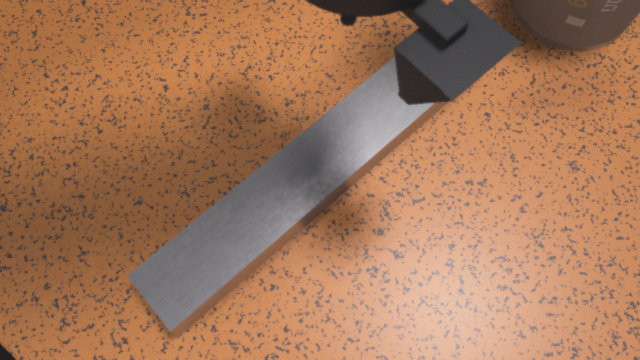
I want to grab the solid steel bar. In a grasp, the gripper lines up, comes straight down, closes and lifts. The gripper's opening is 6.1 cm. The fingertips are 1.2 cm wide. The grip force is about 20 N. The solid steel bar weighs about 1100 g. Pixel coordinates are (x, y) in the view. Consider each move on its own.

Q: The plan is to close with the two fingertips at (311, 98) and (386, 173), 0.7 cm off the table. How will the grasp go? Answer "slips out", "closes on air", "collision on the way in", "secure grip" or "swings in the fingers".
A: swings in the fingers

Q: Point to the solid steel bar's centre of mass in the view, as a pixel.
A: (308, 175)

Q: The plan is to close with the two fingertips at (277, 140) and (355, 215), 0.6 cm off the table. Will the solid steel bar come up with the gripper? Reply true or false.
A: true
